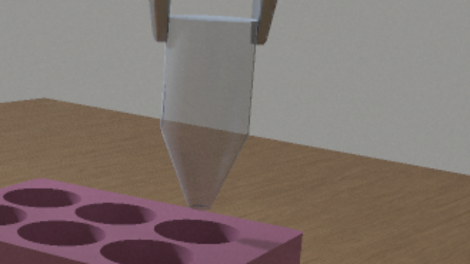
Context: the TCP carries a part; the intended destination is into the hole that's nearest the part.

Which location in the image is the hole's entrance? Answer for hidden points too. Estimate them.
(197, 231)
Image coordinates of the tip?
(199, 207)
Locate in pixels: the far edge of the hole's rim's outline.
(198, 219)
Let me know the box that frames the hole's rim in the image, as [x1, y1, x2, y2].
[154, 219, 241, 244]
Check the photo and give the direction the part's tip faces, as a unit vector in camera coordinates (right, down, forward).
[-0.04, 0.97, 0.23]
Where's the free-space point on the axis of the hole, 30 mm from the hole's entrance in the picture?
(204, 140)
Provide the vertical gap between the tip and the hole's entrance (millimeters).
8 mm
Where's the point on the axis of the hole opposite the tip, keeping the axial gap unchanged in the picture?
(199, 207)
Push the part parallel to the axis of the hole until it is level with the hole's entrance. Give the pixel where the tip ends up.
(197, 231)
